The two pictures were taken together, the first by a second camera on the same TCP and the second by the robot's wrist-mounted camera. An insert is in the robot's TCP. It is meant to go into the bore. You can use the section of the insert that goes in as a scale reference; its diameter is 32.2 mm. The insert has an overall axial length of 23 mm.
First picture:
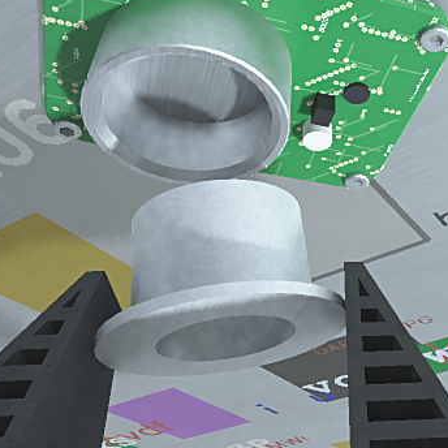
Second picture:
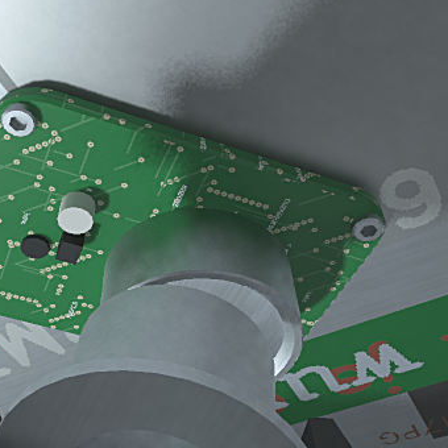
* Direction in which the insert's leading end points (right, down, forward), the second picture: [0.15, -0.41, 0.90]
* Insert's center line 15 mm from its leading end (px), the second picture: [160, 443]

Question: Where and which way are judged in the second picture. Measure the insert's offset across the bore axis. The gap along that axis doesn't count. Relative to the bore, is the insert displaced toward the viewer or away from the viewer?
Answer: Toward the viewer
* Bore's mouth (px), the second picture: [199, 344]

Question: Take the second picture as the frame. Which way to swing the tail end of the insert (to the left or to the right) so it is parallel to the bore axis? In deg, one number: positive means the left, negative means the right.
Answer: -8

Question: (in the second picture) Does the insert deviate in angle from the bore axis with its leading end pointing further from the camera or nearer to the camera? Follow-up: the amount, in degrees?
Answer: Further, 10°
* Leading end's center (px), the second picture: [174, 364]
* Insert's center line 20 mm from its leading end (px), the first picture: [226, 321]
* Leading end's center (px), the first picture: [218, 221]
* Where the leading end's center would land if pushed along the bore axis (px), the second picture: [174, 297]
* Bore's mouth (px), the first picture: [187, 124]
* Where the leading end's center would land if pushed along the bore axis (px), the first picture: [225, 165]
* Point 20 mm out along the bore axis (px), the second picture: [203, 444]

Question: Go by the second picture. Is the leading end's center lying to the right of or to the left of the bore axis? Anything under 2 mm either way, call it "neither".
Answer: Left

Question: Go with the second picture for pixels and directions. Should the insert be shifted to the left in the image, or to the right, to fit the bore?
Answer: It should be shifted to the right.
